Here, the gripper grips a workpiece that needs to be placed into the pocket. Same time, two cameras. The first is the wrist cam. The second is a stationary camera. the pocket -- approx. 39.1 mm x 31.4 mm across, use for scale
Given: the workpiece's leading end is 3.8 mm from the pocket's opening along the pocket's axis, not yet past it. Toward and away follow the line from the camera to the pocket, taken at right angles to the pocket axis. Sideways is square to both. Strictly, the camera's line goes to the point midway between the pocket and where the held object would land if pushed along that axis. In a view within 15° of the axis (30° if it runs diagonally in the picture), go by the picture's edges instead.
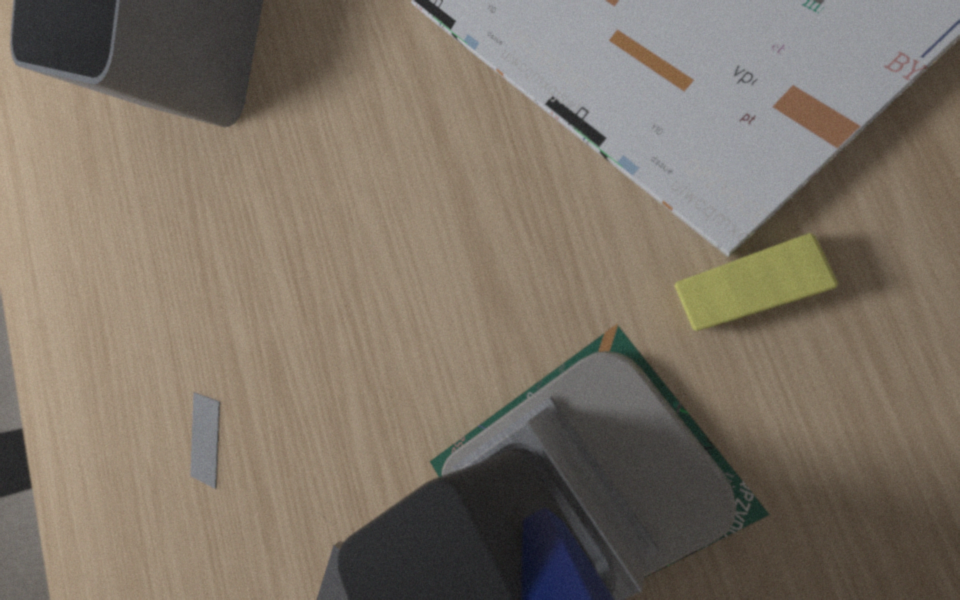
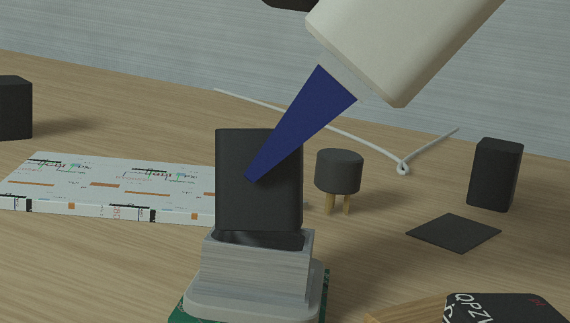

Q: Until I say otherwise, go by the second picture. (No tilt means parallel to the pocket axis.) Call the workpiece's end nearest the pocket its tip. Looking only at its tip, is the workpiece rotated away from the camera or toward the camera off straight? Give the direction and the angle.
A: Toward the camera, 8°
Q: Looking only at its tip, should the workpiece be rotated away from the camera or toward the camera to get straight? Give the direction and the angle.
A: Away from the camera, 8°
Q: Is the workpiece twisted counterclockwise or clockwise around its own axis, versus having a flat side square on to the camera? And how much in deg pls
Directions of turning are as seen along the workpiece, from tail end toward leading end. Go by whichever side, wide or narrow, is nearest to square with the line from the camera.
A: clockwise, 7 degrees
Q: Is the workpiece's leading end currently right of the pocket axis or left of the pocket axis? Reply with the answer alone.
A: left
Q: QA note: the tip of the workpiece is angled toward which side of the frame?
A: Right
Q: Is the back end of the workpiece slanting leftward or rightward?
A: It slants leftward.
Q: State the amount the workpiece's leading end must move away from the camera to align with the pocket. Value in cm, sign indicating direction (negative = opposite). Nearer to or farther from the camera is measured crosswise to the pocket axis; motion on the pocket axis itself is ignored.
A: 0.0
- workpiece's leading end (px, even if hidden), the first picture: (515, 539)
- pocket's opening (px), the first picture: (522, 537)
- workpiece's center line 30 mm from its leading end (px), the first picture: (467, 585)
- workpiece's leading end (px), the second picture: (260, 225)
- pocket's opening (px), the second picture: (261, 234)
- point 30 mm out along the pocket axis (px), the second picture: (268, 170)
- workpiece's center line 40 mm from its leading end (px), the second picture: (260, 137)
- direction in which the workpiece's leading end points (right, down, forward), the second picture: [0.00, 1.00, 0.07]
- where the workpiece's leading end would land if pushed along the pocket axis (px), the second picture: (259, 234)
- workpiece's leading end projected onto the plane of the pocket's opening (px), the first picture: (520, 532)
